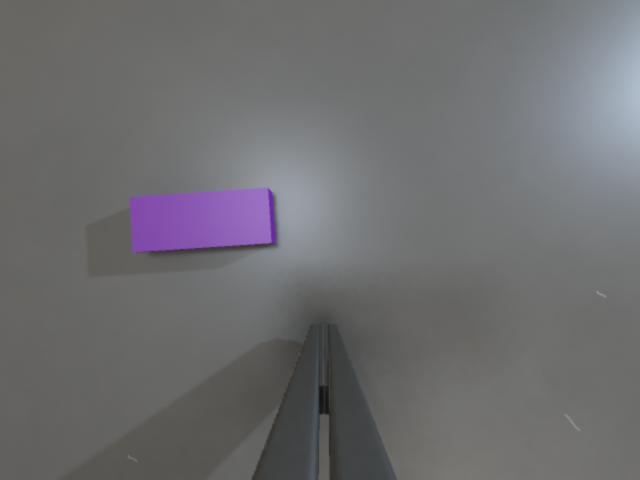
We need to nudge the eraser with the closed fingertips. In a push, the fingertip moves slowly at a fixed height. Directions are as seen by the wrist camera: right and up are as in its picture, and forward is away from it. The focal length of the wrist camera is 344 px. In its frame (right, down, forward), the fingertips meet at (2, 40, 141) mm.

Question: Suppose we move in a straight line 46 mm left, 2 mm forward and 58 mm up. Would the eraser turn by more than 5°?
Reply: Yes

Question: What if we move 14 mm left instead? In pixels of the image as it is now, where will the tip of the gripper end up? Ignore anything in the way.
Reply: (288, 336)

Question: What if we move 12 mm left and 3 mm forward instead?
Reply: (296, 334)
